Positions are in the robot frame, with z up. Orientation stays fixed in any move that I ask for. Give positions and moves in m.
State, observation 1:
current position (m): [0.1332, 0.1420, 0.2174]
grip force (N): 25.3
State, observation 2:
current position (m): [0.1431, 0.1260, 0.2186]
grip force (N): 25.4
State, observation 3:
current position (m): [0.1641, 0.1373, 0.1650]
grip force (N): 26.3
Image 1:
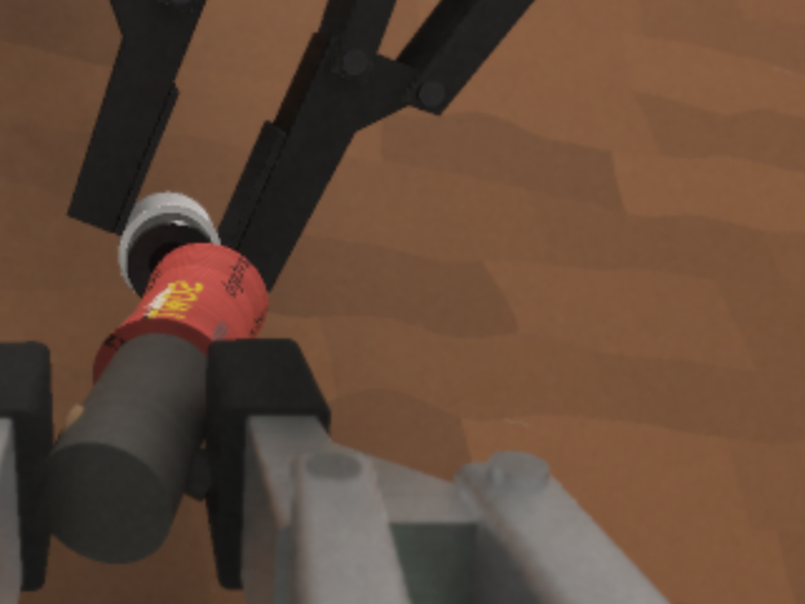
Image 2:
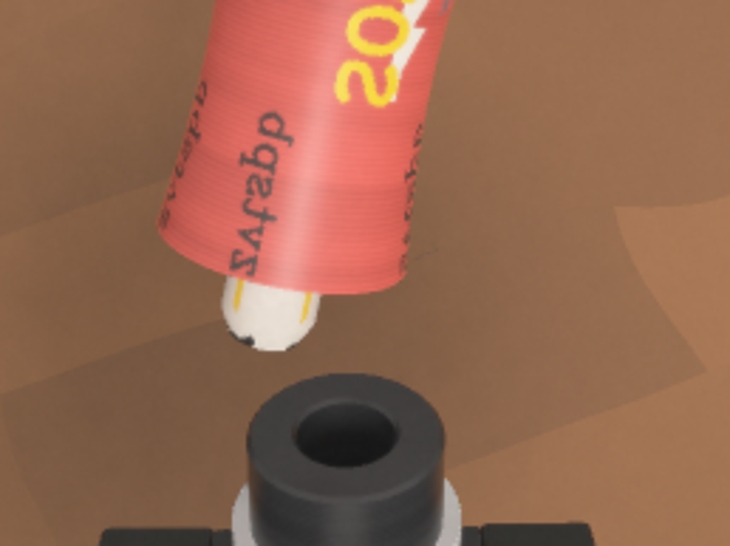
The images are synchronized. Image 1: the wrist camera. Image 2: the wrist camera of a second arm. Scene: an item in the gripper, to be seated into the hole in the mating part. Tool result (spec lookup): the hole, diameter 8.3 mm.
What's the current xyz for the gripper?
[0.1641, 0.1373, 0.1650]
